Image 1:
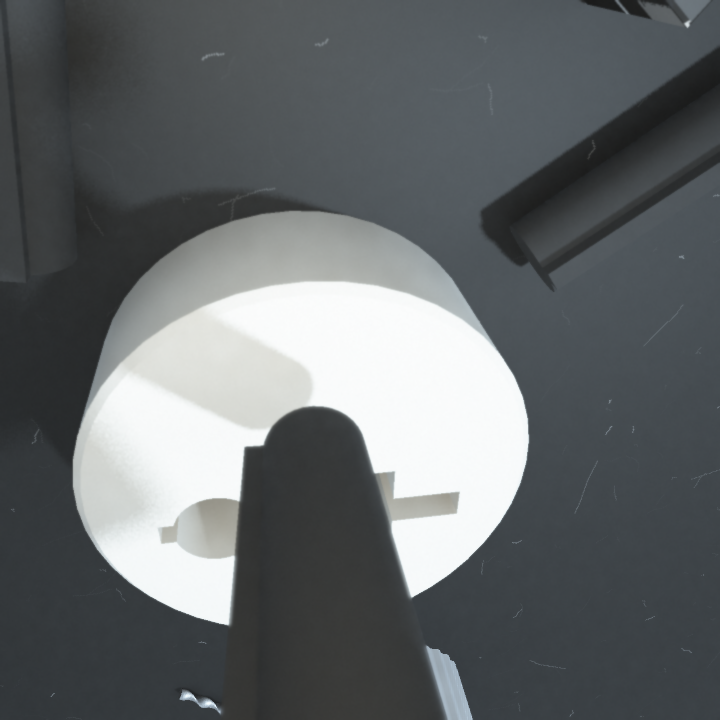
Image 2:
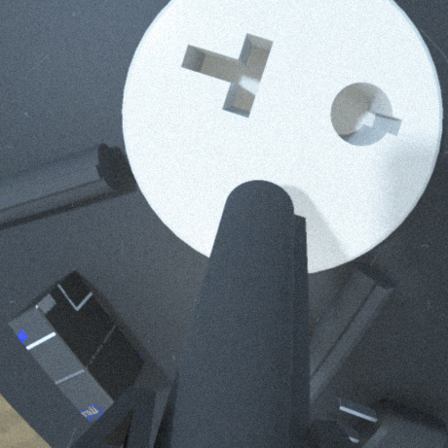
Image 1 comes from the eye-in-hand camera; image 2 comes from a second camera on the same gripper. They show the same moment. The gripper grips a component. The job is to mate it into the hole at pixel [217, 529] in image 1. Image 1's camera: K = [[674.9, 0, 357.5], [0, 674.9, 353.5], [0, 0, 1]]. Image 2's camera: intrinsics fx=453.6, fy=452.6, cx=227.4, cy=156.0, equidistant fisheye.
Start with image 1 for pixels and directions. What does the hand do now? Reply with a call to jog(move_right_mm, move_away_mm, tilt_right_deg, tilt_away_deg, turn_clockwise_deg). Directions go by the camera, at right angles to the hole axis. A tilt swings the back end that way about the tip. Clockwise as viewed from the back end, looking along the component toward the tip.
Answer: jog(-17.6, 29.8, 3, 14, 0)
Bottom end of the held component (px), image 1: [314, 453]
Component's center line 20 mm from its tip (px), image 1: [323, 523]
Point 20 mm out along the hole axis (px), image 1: [216, 616]
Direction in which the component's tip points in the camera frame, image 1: [-0.12, -0.32, 0.94]
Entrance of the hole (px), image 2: [361, 114]
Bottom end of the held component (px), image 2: [259, 211]
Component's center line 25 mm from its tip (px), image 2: [249, 275]
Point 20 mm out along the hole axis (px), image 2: [379, 118]
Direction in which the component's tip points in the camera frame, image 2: [0.13, -0.37, 0.92]
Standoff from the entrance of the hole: 14.4 mm
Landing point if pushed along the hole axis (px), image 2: [260, 197]
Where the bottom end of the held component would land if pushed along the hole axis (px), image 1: [305, 400]
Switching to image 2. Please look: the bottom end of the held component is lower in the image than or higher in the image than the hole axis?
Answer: Lower
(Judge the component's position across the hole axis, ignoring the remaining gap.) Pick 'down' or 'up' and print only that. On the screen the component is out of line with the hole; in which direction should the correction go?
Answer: up
